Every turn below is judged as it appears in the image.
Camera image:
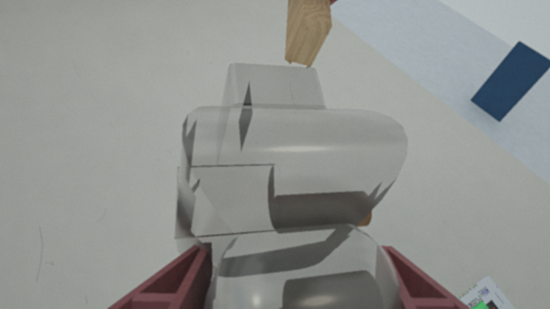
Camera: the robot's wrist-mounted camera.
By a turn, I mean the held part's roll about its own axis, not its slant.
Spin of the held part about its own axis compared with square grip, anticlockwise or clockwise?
Clockwise
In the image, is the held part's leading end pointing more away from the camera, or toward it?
Away
